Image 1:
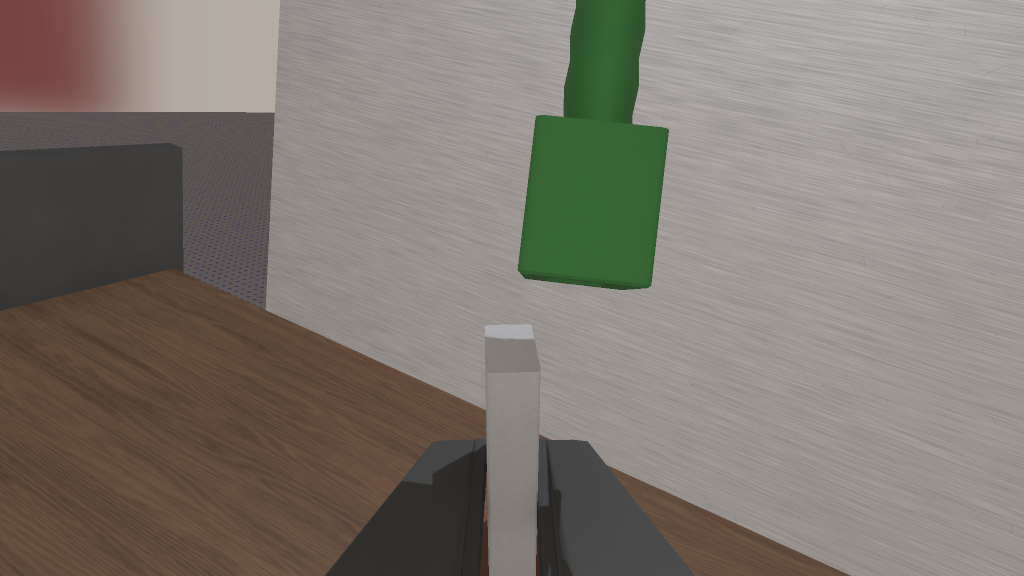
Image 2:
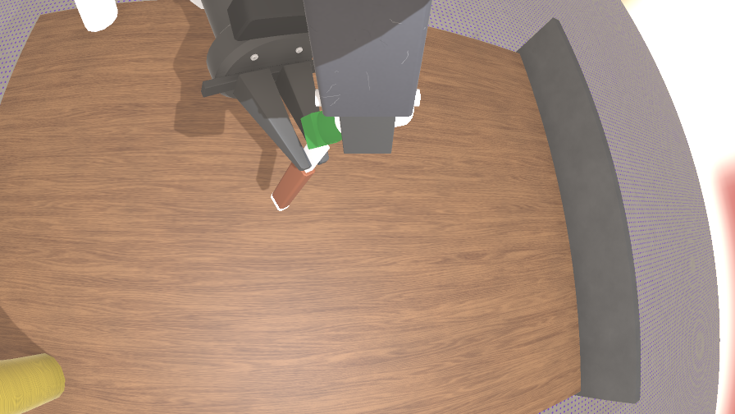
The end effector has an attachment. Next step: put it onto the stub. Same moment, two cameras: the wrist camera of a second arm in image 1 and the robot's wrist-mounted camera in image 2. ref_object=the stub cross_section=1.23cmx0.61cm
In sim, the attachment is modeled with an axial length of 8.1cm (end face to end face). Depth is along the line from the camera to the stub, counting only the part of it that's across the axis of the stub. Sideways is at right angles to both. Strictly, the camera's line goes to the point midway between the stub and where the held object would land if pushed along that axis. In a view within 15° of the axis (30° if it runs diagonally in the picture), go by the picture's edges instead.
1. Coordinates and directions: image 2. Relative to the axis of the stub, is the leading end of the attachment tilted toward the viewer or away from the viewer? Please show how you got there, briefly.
Leading end at (314, 131)
30 mm back along its center line: (337, 123)
If it were straight, that would be at (333, 101)
The difference has a component of 13.1 px toward the viewer
At about 1.46 px/mm, that's 13.1 / 1.46 = 9.0 mm
Its rear end leans asin(9.0 / 30) = 17° that way, so its leading end points away from the viewer
=> away
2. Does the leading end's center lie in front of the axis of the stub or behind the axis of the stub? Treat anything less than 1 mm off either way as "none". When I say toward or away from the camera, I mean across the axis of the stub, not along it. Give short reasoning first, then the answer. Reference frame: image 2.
Image 2: leading end at (314, 131), stub at (321, 141)
Image 1: leading end at (577, 282), stub at (510, 346)
Let g be the gap along the axis, d the offset away from image 2's camera, and s the offset to the right in image 2
s ≈ -6.9 mm
In image 2 it looks 2.3 mm out along the axis: 0.6 g + 0.8 d + 0.02 s = 2.3
In image 1 it looks 6.9 mm out along the axis: 0.89 g - 0.25 d + 0.39 s = 6.9
Solving: g = 9.6 mm, d = -4.2 mm
=> in front
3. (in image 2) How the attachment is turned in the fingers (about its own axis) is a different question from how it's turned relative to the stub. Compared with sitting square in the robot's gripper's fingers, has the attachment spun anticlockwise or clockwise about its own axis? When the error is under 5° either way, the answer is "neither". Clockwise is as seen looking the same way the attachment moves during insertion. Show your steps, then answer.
Across its leading end, its midline runs from (310, 115) to (317, 147)
Square in the fingers, that would run from (318, 116) to (309, 146)
So it's rolled about 31° anticlockwise
=> anticlockwise
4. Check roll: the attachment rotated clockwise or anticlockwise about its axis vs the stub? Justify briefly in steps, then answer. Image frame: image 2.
Across its leading end, its midline runs from (310, 115) to (317, 147)
Matched to the stub, that would run from (308, 116) to (319, 146)
So it's rolled about 7° clockwise
=> clockwise
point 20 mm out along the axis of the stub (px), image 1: (511, 180)
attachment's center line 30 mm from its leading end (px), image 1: (609, 9)
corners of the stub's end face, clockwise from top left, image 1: (484, 325), (531, 324), (541, 371), (486, 373)
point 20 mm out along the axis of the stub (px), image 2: (333, 124)
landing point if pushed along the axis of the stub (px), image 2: (308, 139)
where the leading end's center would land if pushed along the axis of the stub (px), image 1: (574, 361)
